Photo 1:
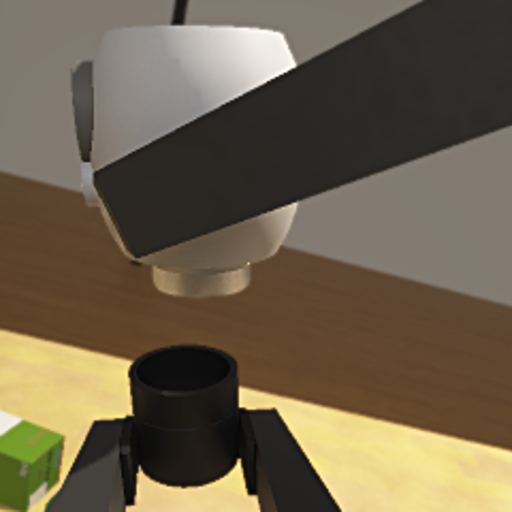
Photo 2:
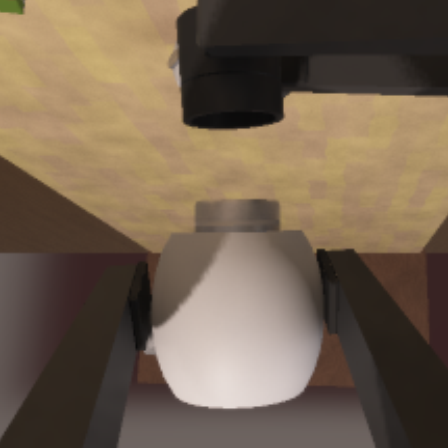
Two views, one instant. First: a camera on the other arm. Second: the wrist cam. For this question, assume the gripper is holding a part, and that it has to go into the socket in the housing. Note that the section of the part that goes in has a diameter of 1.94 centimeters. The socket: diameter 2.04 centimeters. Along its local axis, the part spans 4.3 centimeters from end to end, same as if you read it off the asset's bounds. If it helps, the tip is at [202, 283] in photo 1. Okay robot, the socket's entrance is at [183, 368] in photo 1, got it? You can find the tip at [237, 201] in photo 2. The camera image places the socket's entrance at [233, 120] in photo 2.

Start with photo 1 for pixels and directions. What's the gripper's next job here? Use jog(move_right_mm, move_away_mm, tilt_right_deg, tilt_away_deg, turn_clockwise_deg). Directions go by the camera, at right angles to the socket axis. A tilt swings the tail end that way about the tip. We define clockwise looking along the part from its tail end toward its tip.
jog(-4.8, 1.0, -1, -3, 0)
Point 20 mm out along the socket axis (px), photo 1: [178, 280]
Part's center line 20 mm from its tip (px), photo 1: [198, 178]
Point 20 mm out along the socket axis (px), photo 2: [239, 204]
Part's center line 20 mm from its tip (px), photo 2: [238, 288]
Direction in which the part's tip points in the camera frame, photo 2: [-0.01, -1.00, 0.00]
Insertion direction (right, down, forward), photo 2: [-0.07, -1.00, 0.00]
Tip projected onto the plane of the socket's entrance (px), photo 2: [231, 116]
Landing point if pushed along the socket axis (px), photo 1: [205, 369]
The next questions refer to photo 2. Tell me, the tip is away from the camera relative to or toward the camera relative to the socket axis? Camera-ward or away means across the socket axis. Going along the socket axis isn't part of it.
Toward
